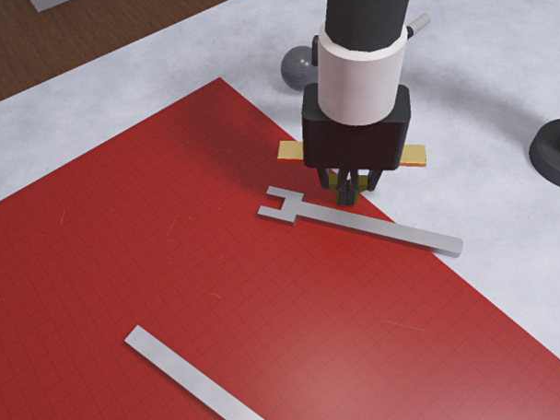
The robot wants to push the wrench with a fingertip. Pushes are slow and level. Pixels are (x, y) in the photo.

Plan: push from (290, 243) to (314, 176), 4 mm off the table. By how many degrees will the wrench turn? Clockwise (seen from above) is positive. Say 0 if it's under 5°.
36
